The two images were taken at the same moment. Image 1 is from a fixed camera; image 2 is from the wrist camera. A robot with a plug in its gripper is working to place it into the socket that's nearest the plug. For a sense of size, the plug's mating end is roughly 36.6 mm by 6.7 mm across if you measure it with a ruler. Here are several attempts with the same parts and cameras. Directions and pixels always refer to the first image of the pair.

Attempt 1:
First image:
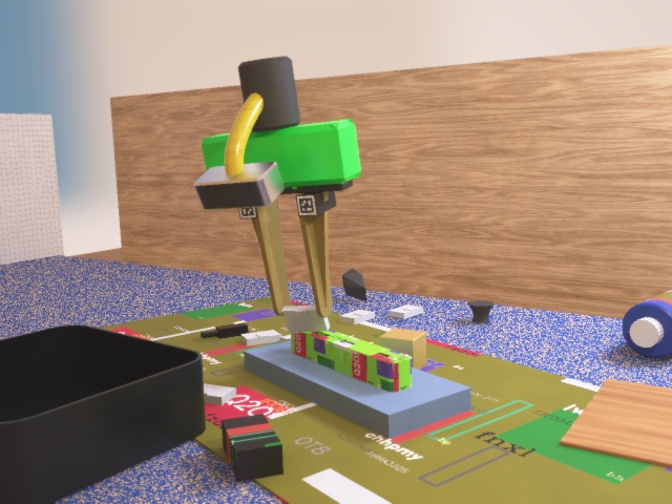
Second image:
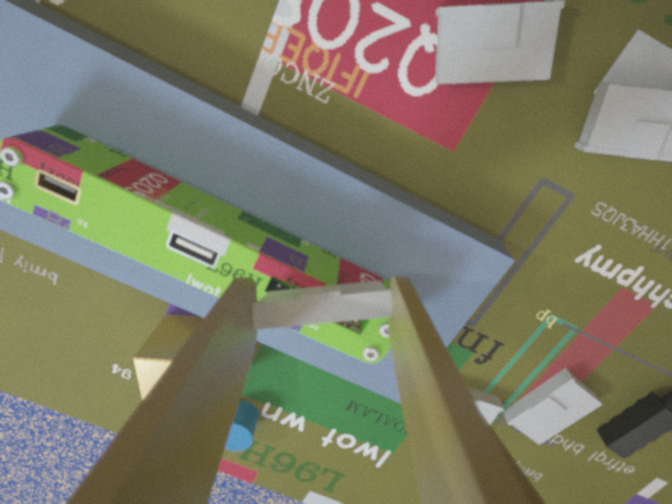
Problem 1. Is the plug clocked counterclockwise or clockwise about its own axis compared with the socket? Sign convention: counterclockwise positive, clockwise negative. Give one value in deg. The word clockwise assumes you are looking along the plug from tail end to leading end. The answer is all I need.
33.2
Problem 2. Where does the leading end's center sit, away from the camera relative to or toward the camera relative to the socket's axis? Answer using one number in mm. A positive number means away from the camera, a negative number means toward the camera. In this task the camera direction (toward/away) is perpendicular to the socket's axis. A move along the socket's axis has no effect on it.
-3.8
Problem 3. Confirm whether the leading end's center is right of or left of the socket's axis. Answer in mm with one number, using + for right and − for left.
-5.7
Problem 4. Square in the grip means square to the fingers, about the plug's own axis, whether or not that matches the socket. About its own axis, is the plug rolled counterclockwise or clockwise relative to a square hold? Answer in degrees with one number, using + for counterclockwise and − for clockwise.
5.6
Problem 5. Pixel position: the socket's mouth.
[316, 331]
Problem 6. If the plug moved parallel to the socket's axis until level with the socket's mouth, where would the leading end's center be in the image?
[309, 333]
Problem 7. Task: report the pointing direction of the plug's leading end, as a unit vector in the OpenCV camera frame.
[0.24, 0.85, 0.47]

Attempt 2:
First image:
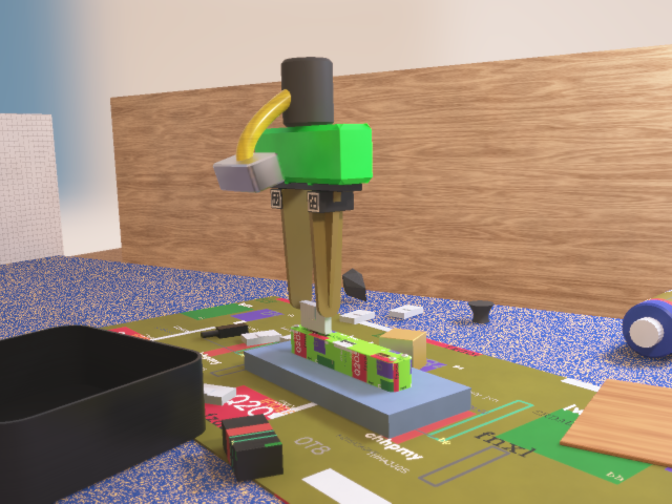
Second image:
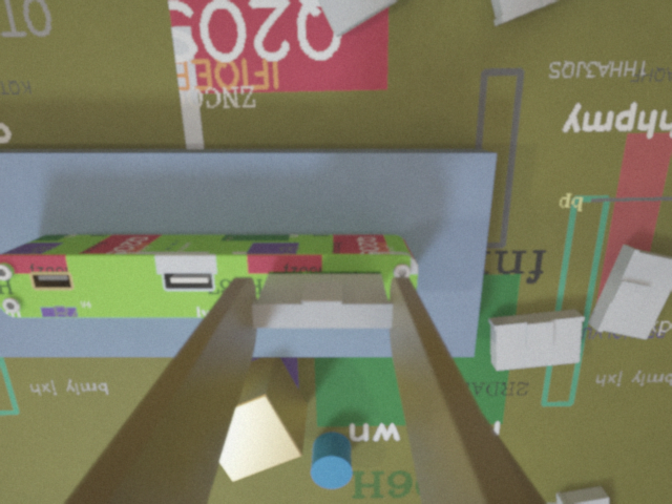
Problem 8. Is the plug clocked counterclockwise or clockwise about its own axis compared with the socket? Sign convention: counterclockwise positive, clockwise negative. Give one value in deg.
0.0
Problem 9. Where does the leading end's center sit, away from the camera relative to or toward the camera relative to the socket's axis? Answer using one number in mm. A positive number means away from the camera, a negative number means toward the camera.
0.0
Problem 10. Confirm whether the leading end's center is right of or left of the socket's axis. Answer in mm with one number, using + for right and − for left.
0.0
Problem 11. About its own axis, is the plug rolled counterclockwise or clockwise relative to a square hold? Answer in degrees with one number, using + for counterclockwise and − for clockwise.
0.0
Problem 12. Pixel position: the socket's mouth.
[316, 331]
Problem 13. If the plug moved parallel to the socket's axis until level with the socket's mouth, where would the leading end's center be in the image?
[316, 331]
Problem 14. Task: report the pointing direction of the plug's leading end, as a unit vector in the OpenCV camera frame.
[0.03, 0.99, 0.16]

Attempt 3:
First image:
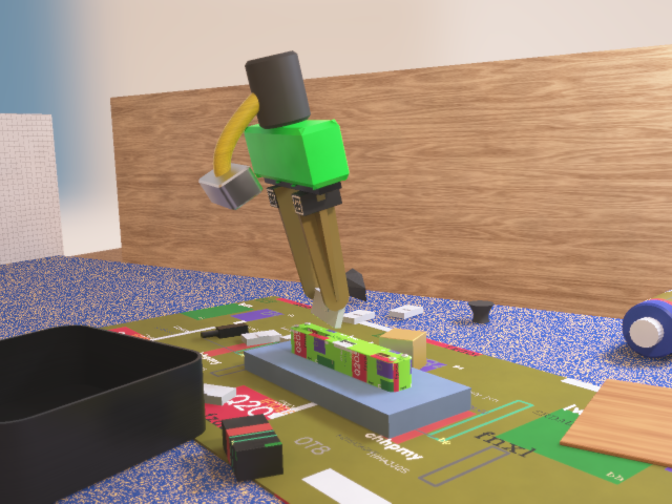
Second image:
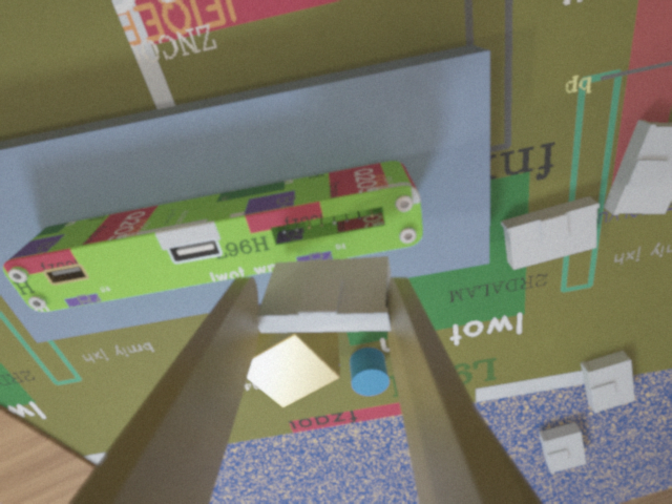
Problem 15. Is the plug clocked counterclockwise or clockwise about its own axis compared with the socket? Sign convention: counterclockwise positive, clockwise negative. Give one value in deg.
0.6
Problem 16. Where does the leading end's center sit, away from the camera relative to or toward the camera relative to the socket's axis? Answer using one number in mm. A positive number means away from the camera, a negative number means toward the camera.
5.0
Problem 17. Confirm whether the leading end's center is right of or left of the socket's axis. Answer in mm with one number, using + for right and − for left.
8.4
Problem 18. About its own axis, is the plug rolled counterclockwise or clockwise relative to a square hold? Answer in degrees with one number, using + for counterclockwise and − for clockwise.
11.6
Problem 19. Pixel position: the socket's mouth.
[316, 331]
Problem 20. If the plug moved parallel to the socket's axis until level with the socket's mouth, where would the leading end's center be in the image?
[325, 330]
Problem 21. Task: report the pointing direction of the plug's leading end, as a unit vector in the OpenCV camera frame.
[-0.21, 0.95, 0.24]
